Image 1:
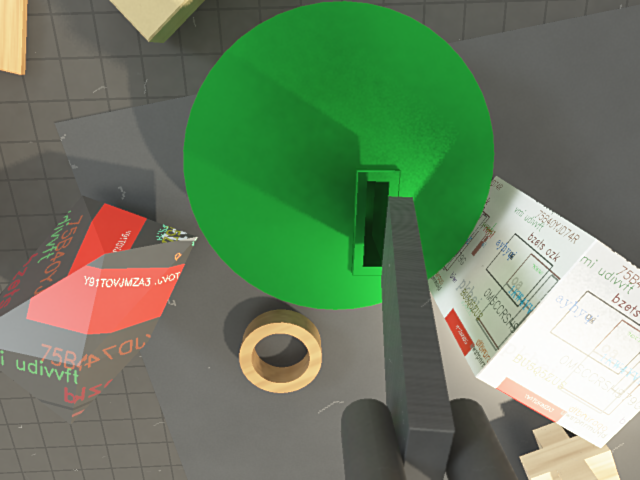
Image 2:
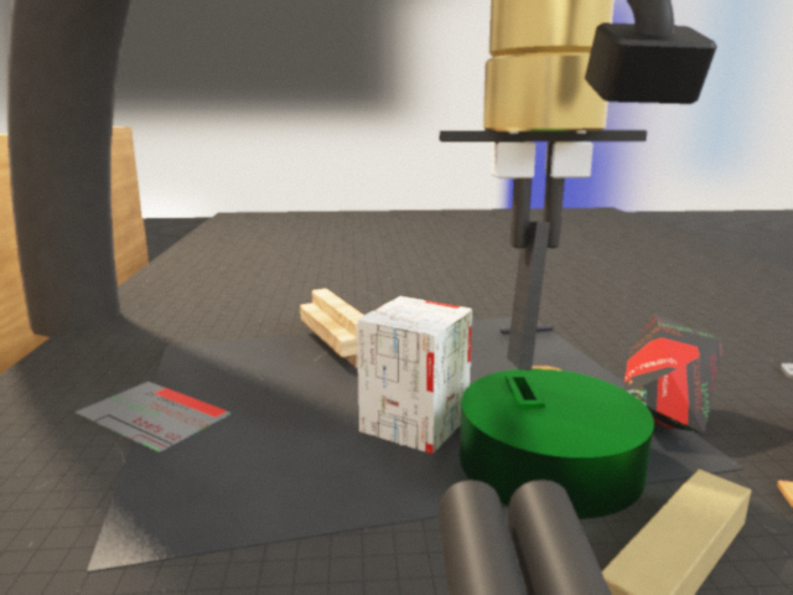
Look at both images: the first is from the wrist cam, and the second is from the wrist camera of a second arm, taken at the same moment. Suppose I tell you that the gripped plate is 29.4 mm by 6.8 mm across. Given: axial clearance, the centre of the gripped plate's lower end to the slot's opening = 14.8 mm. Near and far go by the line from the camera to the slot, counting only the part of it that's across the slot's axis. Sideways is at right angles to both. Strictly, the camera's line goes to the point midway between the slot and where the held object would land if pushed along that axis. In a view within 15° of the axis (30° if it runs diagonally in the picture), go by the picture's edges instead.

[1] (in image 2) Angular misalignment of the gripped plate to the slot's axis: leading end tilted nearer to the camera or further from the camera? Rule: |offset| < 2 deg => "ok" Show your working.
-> If it were straight, the gripped plate would be seen about 67° from end-on
It's seen about 79° from end-on
Its tail end leans 79 - 67 = 12° further from the camera, so its leading end points nearer to the camera
Answer: nearer
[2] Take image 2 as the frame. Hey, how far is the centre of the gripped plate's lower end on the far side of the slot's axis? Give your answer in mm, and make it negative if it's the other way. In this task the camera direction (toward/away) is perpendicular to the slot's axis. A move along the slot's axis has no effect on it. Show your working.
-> Image 2: leading end at (518, 364), slot at (524, 388)
Image 1: leading end at (395, 240), slot at (375, 225)
Let g be the gap along the axis, d the offset away from image 2's camera, and s the offset to the right in image 2
s ≈ -3.9 mm
In image 2 it looks 12.8 mm out along the axis: 0.9 g + 0.43 d = 12.8
In image 1 it looks 3.9 mm across the axis (right is positive): -0.63 d - 0.78 s = 3.9
Solving: g = 14.9 mm, d = -1.4 mm
Answer: -1.4
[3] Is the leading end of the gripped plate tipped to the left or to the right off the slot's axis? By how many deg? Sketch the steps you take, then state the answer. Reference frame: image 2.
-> Leading end at (518, 364)
50 mm back along its center line: (529, 275)
If it were straight, that would be at (524, 277)
The difference has a component of 5.0 px to the right
At about 1.89 px/mm, that's 5.0 / 1.89 = 2.6 mm
Its tail end leans asin(2.6 / 50) = 3° that way, so its leading end points to the left
Answer: left, 3 deg
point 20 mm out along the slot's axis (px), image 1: (384, 247)
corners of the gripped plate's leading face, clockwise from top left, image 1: (388, 195), (412, 196), (402, 280), (380, 279)
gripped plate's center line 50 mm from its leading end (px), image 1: (407, 360)
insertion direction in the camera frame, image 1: [-0.03, -0.35, 0.94]
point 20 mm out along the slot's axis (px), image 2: (526, 355)
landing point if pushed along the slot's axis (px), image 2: (517, 388)
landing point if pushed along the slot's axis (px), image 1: (388, 224)
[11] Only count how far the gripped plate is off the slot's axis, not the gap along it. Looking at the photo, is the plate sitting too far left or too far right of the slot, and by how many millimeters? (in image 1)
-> Too far right, 3.9 mm
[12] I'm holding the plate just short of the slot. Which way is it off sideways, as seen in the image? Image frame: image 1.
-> Right.
